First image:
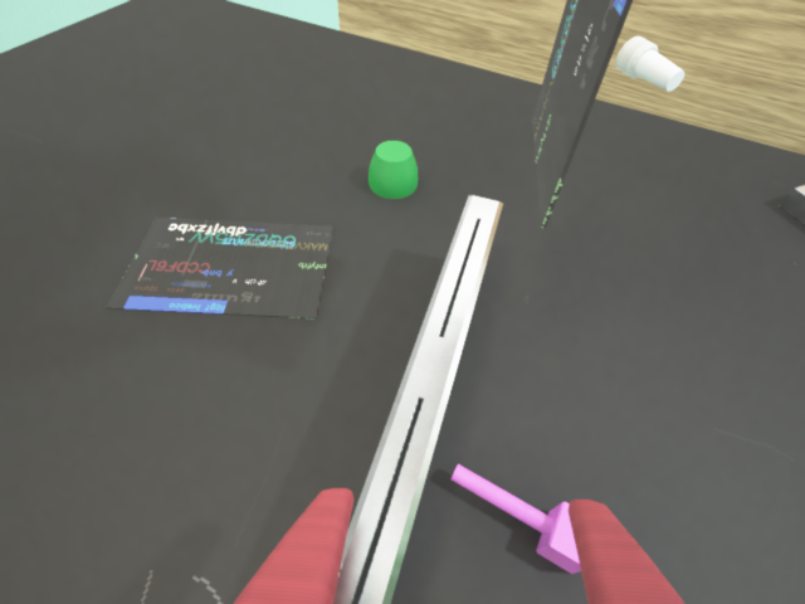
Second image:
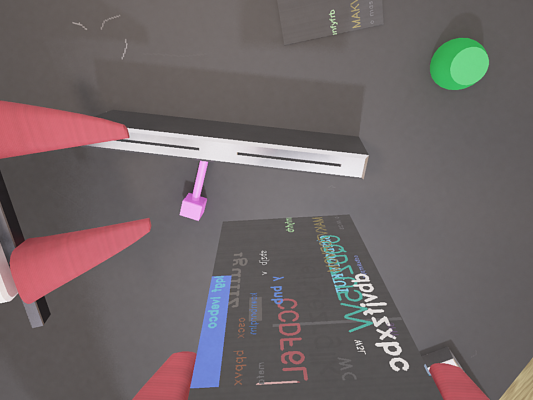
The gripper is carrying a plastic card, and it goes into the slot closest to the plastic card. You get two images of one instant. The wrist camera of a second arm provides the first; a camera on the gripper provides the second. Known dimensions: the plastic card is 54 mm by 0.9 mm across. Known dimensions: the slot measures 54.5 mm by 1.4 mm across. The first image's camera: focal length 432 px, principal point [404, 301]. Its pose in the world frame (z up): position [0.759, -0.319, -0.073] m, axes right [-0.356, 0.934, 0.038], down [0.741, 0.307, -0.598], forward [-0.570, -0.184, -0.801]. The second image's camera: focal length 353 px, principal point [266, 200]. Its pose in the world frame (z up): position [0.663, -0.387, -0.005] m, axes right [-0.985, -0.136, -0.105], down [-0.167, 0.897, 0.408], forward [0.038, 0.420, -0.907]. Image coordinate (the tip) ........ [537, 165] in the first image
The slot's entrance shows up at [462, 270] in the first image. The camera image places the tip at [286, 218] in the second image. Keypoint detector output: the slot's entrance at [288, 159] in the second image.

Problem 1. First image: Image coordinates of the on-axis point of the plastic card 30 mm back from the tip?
[581, 29]
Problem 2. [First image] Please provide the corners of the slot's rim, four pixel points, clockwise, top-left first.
[477, 219], [480, 220], [444, 334], [439, 333]
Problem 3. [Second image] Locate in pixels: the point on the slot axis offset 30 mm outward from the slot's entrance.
[285, 180]
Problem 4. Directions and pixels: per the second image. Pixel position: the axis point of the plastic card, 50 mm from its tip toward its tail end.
[297, 297]
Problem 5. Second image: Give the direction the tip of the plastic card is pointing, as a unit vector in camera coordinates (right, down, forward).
[-0.02, -0.42, 0.91]
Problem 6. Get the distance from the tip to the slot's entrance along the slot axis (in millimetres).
42.8 mm
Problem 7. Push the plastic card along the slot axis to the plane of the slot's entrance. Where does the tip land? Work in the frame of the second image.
[290, 182]
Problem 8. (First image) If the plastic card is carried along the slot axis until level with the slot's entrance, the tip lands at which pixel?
[500, 275]
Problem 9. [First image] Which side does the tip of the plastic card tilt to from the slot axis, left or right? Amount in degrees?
0°
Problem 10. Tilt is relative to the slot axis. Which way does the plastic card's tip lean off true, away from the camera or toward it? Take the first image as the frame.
Toward
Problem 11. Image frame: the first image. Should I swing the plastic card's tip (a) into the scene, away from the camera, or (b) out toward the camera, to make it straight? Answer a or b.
a
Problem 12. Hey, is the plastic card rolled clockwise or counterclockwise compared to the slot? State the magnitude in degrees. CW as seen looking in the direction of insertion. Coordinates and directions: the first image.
counterclockwise, 8°
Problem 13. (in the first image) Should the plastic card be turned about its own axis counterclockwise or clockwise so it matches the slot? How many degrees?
clockwise, 8°
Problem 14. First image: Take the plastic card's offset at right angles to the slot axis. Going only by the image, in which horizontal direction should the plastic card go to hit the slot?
Leftward
